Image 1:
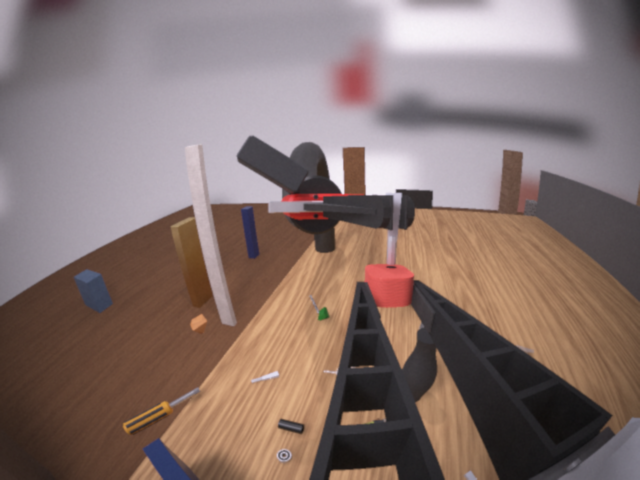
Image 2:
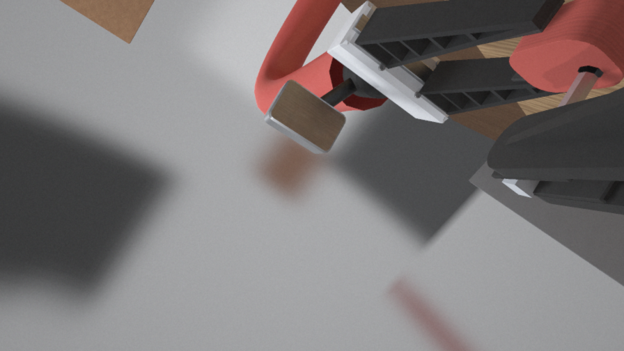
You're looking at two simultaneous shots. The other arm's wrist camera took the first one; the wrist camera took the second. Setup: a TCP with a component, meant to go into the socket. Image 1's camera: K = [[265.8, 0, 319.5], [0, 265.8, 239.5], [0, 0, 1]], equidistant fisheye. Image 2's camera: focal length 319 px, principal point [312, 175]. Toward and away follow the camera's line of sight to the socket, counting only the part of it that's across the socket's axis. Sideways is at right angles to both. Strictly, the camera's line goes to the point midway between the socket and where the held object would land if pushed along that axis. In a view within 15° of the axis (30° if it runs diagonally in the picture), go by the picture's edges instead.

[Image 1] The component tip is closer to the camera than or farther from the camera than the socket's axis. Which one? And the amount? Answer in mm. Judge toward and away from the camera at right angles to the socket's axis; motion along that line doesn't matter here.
0.3 mm farther
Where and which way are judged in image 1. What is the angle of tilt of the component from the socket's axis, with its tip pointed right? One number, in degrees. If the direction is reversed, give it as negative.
0
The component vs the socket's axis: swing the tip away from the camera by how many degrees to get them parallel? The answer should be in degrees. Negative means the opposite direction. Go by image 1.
0
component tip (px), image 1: [391, 263]
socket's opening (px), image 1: [391, 267]
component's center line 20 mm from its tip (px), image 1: [392, 230]
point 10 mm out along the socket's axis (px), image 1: [392, 250]
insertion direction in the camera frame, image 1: [0.00, 0.99, 0.15]
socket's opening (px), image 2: [590, 72]
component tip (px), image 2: [587, 76]
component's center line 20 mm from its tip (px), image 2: [553, 131]
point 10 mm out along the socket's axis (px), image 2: [573, 99]
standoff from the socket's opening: 1.9 mm
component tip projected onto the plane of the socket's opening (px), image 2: [591, 71]
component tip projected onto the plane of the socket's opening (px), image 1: [391, 267]
